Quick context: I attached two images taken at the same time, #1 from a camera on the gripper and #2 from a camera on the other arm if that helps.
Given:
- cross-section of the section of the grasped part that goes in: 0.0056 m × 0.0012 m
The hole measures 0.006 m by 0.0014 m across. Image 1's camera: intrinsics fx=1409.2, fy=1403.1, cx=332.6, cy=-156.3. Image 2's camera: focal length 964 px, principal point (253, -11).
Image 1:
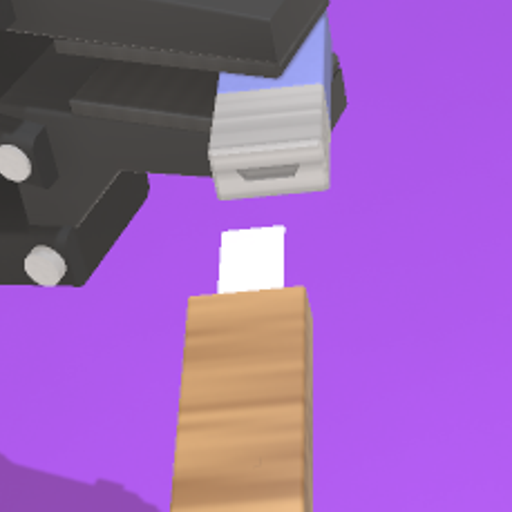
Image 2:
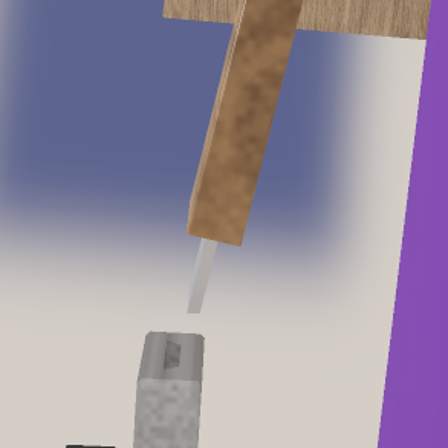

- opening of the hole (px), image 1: (269, 173)
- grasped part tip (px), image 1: (254, 232)
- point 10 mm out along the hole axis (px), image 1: (263, 248)
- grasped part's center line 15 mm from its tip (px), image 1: (247, 384)
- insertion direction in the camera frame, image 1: [0.01, -0.43, 0.90]
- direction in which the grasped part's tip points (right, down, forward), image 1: [-0.01, -0.58, 0.81]
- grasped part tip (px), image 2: (194, 302)
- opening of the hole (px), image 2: (172, 354)
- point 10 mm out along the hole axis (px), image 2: (178, 254)
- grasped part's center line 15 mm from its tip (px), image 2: (232, 151)
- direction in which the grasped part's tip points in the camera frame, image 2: [-0.24, 0.97, 0.08]
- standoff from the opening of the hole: 6 mm
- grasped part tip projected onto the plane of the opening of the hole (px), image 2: (190, 362)
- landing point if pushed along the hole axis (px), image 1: (258, 189)

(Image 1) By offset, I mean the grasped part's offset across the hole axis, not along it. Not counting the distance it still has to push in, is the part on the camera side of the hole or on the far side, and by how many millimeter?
On the far side, 2 mm.

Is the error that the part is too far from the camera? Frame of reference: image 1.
Yes

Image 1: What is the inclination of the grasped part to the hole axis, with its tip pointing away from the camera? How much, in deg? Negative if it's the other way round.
-10

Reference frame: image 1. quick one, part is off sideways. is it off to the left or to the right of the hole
to the left

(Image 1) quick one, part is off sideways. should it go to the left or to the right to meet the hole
to the right

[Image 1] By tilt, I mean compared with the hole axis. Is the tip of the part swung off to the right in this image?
No.

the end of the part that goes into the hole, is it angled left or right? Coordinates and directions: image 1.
left

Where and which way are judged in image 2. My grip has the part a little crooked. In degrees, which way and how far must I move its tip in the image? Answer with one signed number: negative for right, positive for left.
-10°
